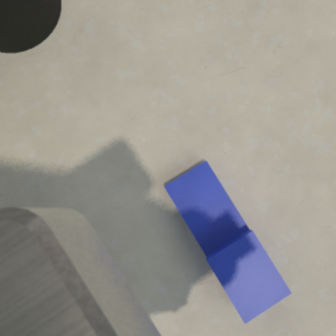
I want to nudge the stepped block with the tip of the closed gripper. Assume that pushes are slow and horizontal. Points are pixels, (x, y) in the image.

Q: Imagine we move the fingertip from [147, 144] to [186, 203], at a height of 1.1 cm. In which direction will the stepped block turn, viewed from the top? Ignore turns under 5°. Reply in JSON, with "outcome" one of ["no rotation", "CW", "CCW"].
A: {"outcome": "no rotation"}
